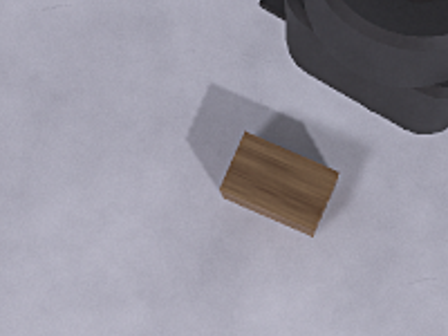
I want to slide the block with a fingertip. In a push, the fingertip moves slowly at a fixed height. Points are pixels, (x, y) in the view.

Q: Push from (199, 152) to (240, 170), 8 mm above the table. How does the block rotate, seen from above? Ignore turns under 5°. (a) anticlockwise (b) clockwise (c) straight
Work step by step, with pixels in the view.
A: In the view, it goes mostly right.
The center of mass is at (279, 185).
The push's line passes through the center of mass.
Pushing right, through the center of mass, slides it with almost no turn.
Answer: c
